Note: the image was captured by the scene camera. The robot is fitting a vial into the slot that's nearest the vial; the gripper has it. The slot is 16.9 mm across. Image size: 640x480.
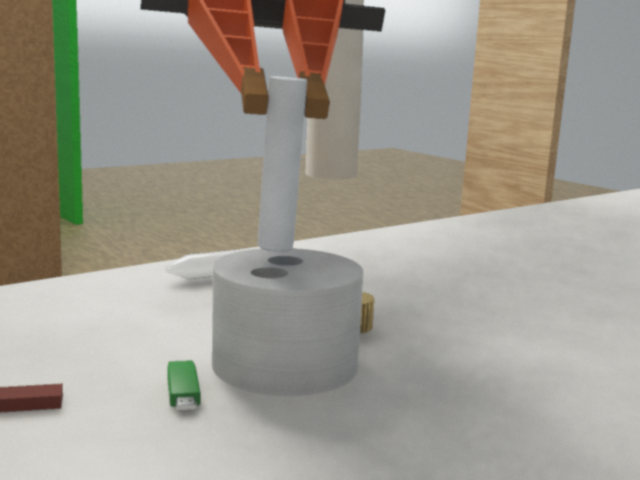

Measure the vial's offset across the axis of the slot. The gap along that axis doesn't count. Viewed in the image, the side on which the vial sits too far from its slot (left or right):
Right
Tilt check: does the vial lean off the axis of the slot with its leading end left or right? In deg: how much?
left, 2°
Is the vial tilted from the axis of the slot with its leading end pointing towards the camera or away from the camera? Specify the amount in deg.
0°
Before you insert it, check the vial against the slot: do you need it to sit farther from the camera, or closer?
Closer
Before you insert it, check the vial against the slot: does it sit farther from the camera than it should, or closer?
Farther
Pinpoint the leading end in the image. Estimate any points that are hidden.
(275, 247)
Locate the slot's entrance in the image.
(269, 272)
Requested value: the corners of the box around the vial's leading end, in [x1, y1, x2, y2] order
[259, 243, 291, 251]
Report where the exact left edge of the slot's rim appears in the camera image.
(250, 272)
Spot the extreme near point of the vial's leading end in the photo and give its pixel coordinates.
(275, 251)
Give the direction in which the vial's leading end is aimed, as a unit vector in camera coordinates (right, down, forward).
[-0.09, 0.96, 0.25]
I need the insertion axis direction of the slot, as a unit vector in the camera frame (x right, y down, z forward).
[-0.05, 0.97, 0.25]
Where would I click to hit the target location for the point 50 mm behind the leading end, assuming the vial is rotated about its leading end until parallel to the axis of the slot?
(279, 134)
